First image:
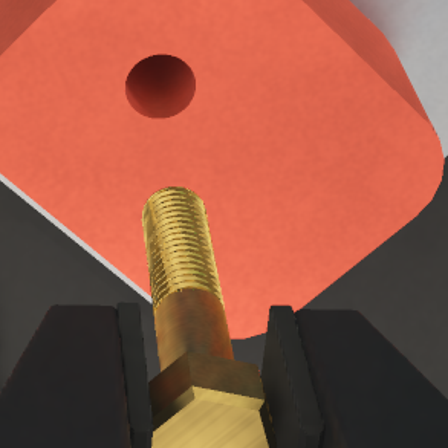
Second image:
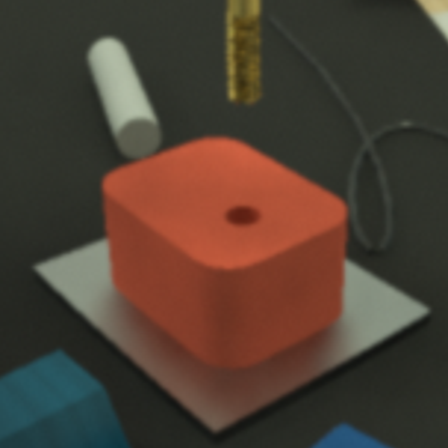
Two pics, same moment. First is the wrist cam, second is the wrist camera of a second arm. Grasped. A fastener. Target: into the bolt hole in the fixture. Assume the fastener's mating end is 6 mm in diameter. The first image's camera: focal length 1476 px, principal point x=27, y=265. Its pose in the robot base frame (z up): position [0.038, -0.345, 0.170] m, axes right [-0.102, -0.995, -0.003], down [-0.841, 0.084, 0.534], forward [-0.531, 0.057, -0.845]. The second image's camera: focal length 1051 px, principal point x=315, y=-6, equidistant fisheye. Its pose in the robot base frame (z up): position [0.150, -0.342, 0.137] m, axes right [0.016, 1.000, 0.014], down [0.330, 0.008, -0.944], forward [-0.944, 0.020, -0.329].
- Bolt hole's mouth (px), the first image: x=160, y=86
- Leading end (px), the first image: x=173, y=212
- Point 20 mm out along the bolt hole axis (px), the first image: x=175, y=177
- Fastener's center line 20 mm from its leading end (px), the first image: x=193, y=338
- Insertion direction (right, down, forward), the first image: [0.00, -0.53, 0.85]
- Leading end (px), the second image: x=244, y=97
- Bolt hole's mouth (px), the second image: x=242, y=215
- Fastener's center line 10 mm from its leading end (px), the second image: x=244, y=47
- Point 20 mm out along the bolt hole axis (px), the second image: x=241, y=125
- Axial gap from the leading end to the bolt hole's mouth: 25.9 mm
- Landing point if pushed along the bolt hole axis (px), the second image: x=246, y=214
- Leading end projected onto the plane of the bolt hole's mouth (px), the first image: x=153, y=90
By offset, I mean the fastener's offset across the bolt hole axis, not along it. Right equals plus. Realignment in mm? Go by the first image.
0.7 mm
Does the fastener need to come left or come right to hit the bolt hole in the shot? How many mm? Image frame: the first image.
Right, 0.7 mm
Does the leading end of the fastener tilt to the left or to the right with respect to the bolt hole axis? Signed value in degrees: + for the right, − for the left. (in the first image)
0
